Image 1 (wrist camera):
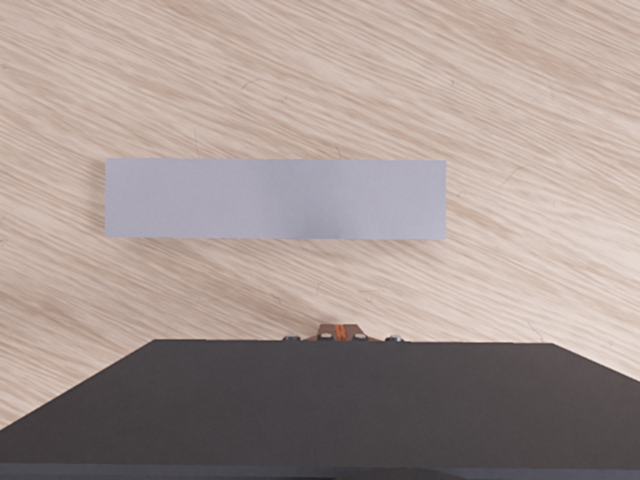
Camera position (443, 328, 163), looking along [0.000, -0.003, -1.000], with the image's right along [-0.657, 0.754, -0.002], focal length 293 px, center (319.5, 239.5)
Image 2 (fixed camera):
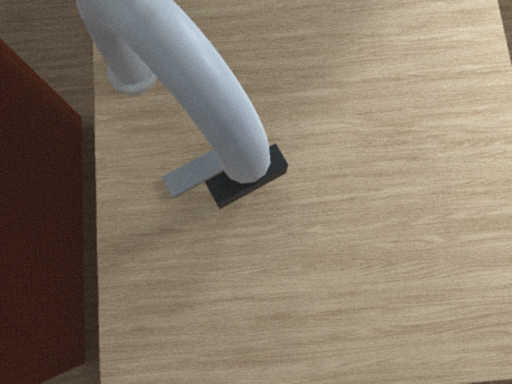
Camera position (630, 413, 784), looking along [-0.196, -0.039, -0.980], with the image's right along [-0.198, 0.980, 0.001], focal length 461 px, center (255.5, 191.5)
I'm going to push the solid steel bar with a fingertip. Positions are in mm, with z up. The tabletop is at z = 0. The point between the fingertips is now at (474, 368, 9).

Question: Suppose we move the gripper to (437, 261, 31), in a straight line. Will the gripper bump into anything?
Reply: No

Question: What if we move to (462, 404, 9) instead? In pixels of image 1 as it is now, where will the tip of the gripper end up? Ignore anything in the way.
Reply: (405, 363)

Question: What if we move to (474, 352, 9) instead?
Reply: (316, 314)
